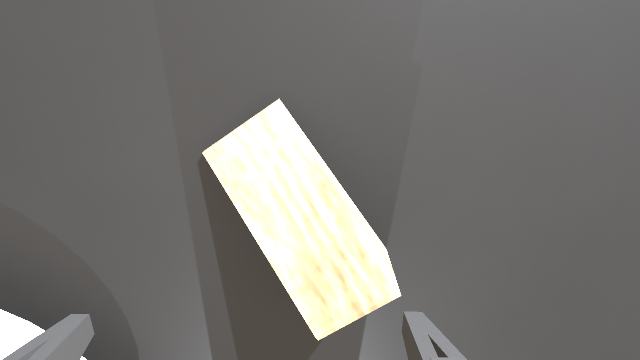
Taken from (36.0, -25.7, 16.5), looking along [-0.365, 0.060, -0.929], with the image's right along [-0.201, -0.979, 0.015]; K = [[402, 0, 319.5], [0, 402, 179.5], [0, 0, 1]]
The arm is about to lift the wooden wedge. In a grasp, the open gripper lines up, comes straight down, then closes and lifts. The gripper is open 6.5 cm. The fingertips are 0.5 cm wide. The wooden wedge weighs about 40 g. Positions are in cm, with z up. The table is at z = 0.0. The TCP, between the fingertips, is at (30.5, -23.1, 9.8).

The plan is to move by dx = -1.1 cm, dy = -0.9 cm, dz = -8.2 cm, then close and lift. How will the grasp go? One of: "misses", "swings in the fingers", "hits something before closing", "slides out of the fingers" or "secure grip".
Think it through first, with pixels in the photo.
Open fingertips: (227, 199) and (387, 199)
Their height above the table: 1.6 cm
Way in: clear.
The fingers overlap it by 0.5 cm from their tips.
They meet a corner or a slope.
That's too steep for friction to hold.
Answer: slides out of the fingers

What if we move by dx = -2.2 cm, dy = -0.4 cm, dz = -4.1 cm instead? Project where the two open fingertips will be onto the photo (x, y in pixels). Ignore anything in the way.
(194, 285) and (396, 284)

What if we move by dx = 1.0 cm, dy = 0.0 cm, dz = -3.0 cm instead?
(134, 216) and (375, 215)
